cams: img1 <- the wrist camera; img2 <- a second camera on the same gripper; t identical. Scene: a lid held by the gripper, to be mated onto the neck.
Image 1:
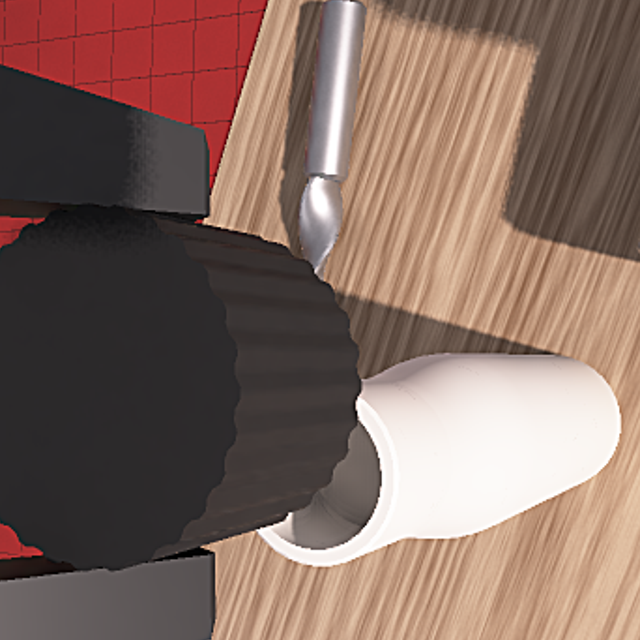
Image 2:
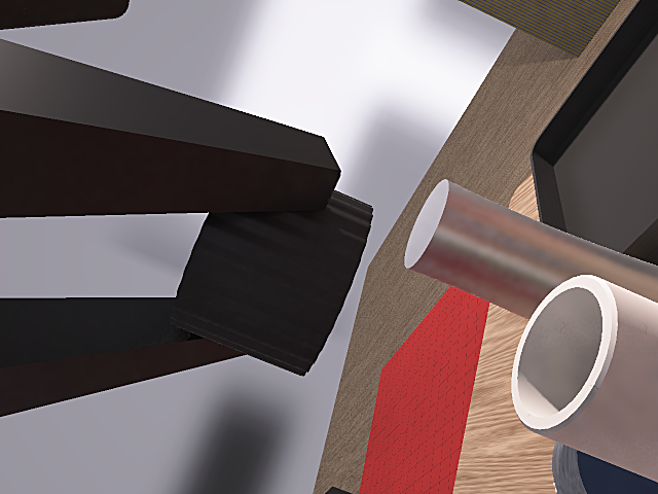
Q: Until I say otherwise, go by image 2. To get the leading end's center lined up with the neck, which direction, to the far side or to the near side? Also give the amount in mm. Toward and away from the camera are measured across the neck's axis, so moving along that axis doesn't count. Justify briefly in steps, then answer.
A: Image 2: leading end at (335, 289), neck at (555, 350)
Image 1: leading end at (226, 382), neck at (311, 473)
Let g be the gap along the axis, d the offset away from image 2's camera, and s the offset downward in image 2
s ≈ 4.1 mm
In image 2 it looks 31.9 mm out along the axis: 0.87 g + 0.49 d - 0.01 s = 31.9
In image 1 it looks 6.0 mm out along the axis: 0.47 g - 0.76 d + 0.45 s = 6.0
Solving: g = 29.5 mm, d = 12.8 mm
Final answer: 12.8 mm to the near side

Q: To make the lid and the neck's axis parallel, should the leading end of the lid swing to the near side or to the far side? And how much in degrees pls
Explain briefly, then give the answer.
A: If it were straight, the lid would be seen about 83° from end-on
It's seen about 83° from end-on
Its rear end leans 83 - 83 = 0°
Final answer: 0 deg
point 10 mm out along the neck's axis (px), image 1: (271, 482)
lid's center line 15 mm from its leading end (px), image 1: (126, 386)
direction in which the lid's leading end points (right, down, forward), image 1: [0.48, -0.01, 0.88]
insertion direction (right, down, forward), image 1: [0.48, -0.01, 0.88]
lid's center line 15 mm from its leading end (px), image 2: (244, 251)
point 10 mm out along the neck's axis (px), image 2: (490, 322)
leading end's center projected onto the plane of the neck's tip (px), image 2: (506, 360)
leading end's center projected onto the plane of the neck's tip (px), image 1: (358, 377)
